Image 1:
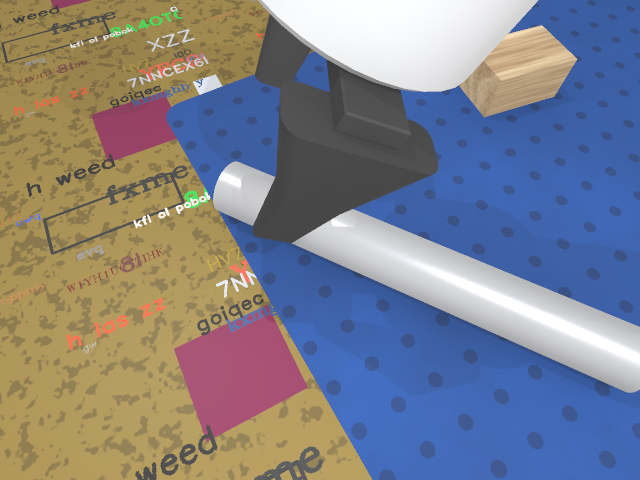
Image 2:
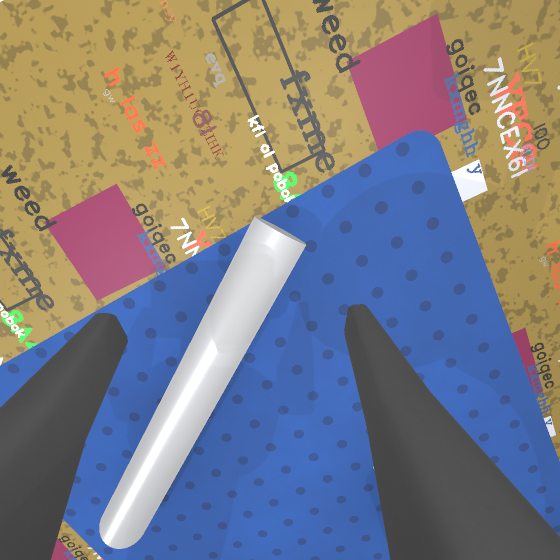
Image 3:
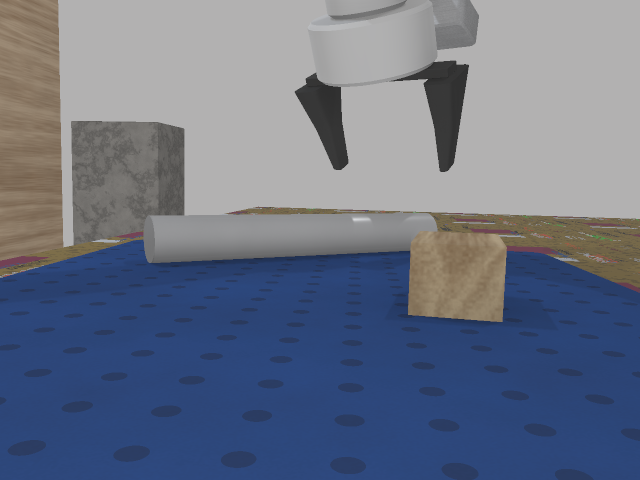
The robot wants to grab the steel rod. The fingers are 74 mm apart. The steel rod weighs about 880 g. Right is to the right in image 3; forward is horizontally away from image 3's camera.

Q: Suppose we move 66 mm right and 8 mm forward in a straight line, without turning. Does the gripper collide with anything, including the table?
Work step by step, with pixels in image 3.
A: Path of the gripper's tip: (391, 167) to (483, 169)
Height above the table: 59 mm to 59 mm
Nothing is in the way.
Answer: No.
